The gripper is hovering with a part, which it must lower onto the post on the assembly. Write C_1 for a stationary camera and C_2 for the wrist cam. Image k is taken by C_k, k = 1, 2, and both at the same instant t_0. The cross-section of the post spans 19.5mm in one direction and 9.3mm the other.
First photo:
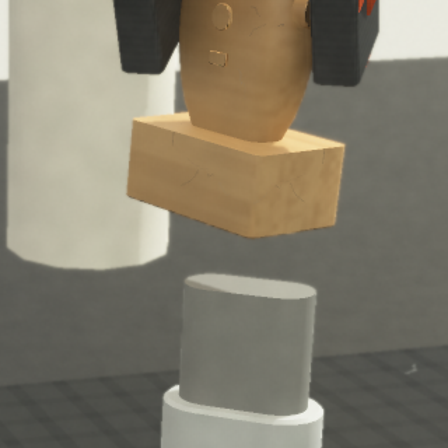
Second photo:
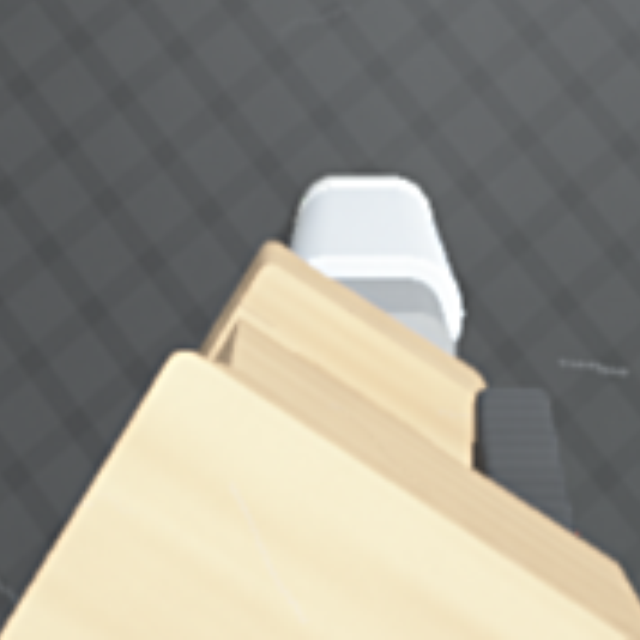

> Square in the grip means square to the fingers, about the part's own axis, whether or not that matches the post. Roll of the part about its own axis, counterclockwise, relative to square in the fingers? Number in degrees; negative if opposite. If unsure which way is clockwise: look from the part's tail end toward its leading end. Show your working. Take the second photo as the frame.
Across its leading end, its midline runs from [224, 309] to [443, 453]
Square in the fingers, that would run from [202, 382] to [462, 379]
So it's rolled about 32° clockwise
Answer: -32
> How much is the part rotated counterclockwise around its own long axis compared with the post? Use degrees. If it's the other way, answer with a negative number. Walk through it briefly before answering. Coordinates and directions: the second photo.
Across its leading end, its midline runs from [224, 309] to [443, 453]
Matched to the post, that would run from [202, 382] to [462, 379]
So it's rolled about 32° clockwise
Answer: -32
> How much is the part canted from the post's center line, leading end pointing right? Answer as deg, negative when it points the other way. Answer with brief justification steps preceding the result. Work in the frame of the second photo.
Leading end at [333, 381]
50 mm back along its center line: [360, 617]
If it were straight, that would be at [320, 620]
The difference has a component of 39.4 px right
At about 15.48 px/mm, that's 39.4 / 15.48 = 2.5 mm
Its tail end leans asin(2.5 / 50) = 3° that way, so its leading end points left
Answer: -3
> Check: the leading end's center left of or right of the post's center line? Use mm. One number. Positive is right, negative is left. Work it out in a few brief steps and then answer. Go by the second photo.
Leading end at [333, 381], post at [370, 355]
Gap along the axis ≈ 11.0 mm
Pushed straight on, it lands at [335, 351]
Its miss has a component of 35.0 px left
Scale that way ≈ 8.75 px/mm
Offset = 35.0 / 8.75 = 4.0 mm
Answer: -4.0
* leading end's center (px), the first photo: [227, 210]
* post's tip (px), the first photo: [249, 286]
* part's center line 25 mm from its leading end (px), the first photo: [245, 41]
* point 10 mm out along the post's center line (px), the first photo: [253, 220]
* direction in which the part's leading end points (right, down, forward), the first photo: [-0.03, 0.94, 0.33]
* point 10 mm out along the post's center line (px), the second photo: [371, 382]
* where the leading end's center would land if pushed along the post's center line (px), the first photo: [223, 282]
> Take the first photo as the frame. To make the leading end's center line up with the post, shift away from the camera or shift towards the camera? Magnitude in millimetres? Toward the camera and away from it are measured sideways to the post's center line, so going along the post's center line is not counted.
towards, 1.3 mm
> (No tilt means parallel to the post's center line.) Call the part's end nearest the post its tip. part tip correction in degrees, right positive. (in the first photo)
3
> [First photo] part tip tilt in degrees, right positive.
-3
